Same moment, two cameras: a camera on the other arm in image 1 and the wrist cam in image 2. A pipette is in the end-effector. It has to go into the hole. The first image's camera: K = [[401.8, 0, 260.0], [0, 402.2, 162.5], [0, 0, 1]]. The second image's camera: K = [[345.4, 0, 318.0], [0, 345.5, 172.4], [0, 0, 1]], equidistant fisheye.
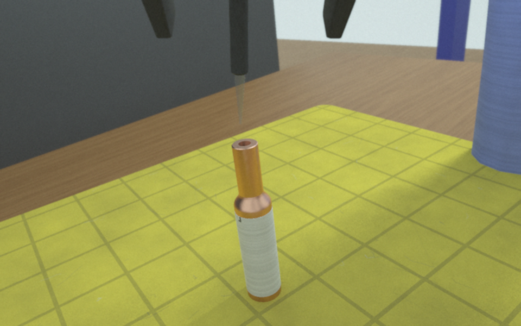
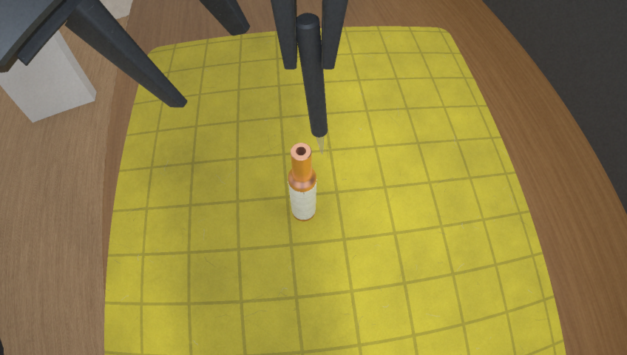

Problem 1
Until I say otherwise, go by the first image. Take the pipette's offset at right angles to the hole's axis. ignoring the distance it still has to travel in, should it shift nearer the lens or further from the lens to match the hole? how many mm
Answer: nearer the lens, 13 mm
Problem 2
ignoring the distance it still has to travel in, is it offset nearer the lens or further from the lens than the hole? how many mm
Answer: further from the lens, 13 mm
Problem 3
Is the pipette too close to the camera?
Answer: No.
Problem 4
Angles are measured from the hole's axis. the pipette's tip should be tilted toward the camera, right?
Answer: yes
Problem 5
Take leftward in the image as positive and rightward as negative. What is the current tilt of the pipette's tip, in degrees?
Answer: 6°
